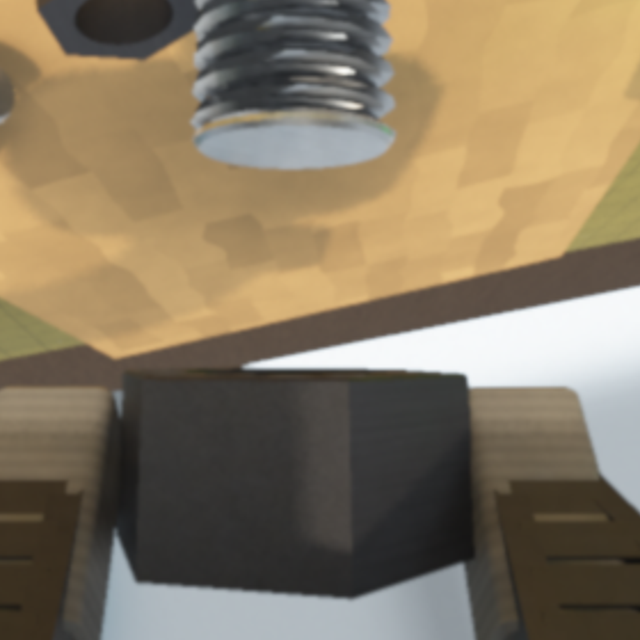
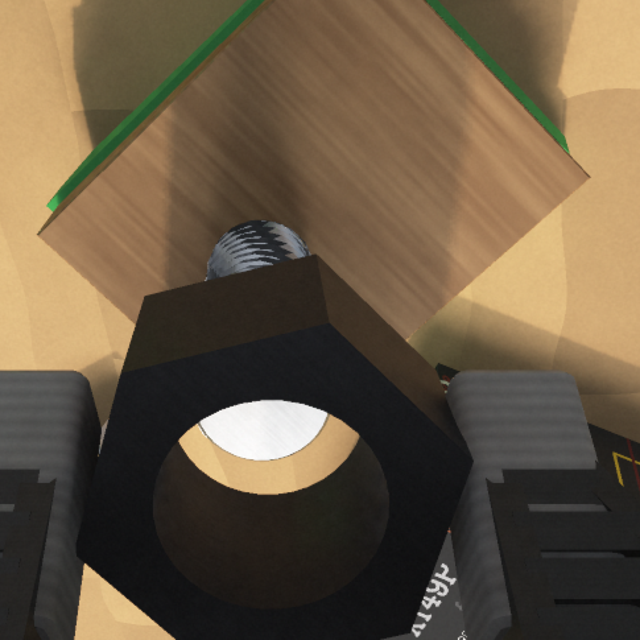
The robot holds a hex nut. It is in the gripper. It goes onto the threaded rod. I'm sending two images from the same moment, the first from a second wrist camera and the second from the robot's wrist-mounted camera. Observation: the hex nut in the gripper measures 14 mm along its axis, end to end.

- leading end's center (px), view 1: [286, 370]
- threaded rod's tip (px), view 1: [292, 149]
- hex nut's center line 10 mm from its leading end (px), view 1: [287, 498]
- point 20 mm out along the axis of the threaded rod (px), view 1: [294, 419]
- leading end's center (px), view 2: [268, 408]
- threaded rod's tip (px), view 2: [262, 399]
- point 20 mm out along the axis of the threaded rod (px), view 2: [263, 520]
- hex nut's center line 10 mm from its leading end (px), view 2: [270, 477]
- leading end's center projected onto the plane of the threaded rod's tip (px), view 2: [266, 323]
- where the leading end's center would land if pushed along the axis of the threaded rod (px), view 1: [286, 172]

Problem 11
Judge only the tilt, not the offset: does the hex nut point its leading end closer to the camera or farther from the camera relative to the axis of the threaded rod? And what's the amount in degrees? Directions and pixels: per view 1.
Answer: 0°

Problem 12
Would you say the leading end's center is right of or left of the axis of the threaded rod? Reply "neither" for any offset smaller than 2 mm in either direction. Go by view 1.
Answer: neither

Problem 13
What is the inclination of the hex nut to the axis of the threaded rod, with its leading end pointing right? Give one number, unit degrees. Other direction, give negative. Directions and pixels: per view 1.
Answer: 0

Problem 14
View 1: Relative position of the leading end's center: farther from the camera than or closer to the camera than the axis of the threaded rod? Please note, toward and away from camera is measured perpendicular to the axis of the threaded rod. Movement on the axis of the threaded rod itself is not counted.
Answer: farther

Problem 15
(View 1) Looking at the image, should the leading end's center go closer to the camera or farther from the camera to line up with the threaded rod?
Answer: closer

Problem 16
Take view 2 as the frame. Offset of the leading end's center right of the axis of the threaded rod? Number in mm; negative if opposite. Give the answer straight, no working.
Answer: 1
